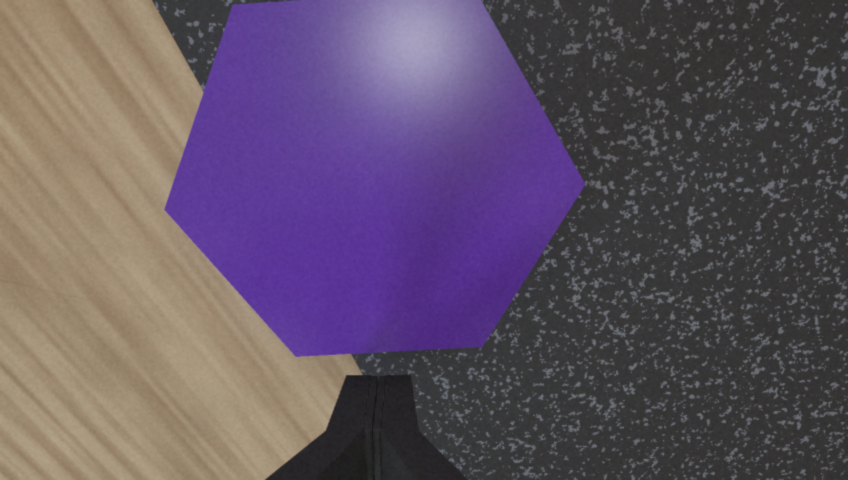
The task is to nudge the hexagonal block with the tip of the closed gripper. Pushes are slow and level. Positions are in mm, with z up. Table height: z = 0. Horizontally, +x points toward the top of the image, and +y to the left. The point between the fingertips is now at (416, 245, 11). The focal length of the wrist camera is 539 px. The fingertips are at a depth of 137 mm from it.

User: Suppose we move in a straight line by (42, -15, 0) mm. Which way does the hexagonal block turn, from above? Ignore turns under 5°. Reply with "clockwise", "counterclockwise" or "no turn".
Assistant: counterclockwise
